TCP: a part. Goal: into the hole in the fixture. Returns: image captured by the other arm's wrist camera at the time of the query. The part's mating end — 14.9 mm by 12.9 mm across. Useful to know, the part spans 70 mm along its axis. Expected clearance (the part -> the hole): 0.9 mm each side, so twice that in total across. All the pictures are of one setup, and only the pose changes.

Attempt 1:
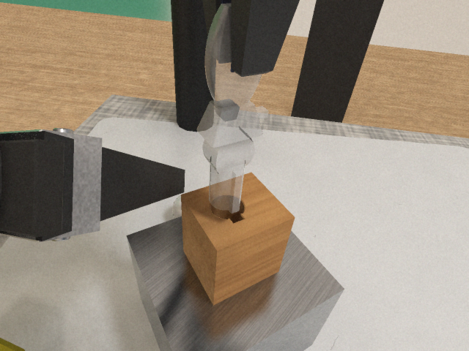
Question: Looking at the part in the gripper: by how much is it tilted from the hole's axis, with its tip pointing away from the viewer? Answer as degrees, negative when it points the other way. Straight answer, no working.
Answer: 0.0
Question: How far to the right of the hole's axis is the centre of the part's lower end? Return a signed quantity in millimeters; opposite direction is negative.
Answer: -1
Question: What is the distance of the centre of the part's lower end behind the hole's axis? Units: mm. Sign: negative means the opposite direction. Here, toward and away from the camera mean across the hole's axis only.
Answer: -4
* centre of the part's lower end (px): [224, 199]
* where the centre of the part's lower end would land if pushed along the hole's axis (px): [223, 212]
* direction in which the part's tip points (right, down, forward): [-0.08, 0.77, 0.63]

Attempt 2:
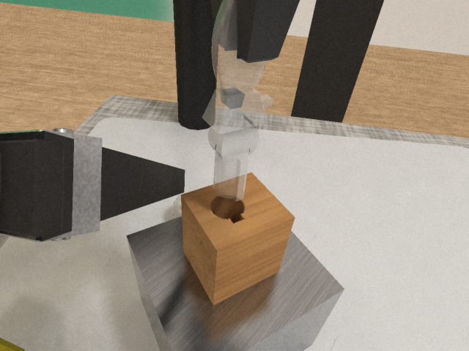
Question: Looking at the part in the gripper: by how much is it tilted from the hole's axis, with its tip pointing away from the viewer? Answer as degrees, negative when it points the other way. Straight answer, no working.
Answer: 0.0
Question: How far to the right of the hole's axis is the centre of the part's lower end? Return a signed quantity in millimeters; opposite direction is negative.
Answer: 0
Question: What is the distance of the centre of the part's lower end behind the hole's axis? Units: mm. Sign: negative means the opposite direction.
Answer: 0
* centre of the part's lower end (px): [229, 188]
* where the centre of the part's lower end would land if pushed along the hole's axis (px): [227, 206]
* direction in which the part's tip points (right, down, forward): [-0.08, 0.77, 0.63]

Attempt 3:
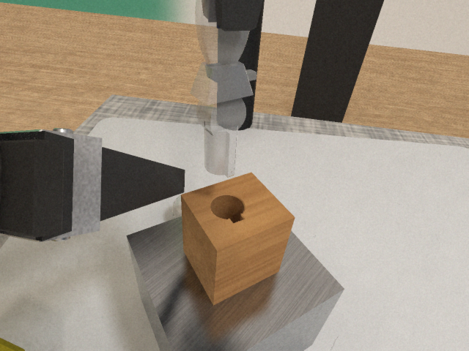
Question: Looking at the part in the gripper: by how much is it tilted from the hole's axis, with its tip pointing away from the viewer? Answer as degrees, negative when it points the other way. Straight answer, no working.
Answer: -2.5
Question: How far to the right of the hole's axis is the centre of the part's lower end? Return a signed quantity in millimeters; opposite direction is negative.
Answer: -4
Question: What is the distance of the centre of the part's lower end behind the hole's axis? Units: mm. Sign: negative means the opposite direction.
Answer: 7
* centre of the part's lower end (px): [219, 166]
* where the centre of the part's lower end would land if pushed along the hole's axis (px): [218, 193]
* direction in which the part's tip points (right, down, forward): [-0.05, 0.80, 0.60]

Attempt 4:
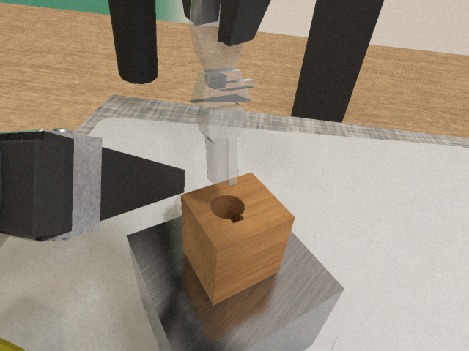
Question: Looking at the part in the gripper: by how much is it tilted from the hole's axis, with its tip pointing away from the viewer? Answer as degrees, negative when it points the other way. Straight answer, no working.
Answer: -10.8
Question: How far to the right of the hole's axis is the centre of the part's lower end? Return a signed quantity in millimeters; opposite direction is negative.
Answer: -3
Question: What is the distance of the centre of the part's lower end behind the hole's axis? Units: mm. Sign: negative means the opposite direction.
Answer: 3
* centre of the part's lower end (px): [223, 177]
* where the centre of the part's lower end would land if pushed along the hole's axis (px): [221, 199]
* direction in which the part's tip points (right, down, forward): [0.01, 0.88, 0.47]

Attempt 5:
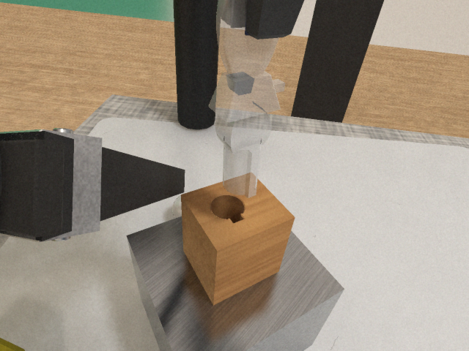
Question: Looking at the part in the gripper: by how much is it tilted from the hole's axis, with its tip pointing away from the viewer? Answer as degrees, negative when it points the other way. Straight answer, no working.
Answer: -0.4
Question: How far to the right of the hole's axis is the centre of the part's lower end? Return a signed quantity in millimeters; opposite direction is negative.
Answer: 4
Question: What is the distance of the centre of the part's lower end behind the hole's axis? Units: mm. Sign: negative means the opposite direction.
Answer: -6
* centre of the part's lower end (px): [239, 184]
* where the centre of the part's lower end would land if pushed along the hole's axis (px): [235, 216]
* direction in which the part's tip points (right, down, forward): [-0.04, 0.78, 0.62]
